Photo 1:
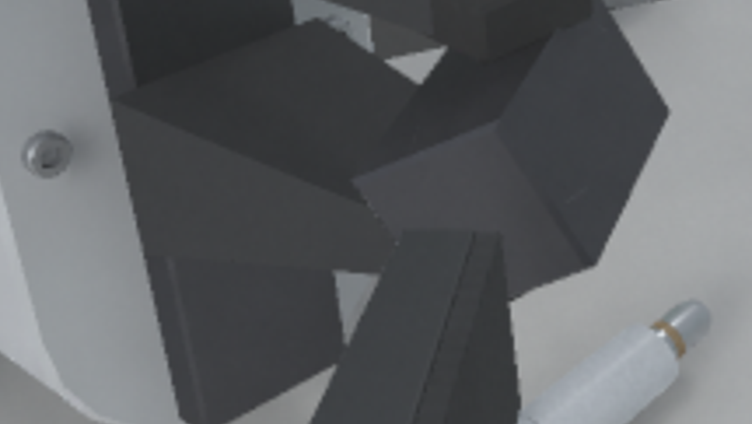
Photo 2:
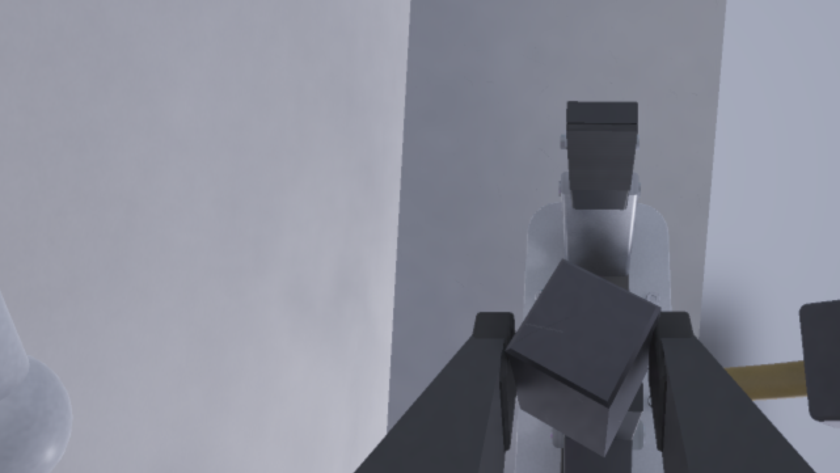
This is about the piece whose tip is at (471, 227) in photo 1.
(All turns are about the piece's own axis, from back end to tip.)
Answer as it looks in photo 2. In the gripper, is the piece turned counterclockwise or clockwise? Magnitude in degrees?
Clockwise, 29°

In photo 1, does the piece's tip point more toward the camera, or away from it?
Toward

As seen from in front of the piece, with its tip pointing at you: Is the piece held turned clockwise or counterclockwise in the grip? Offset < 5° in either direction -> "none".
Counterclockwise
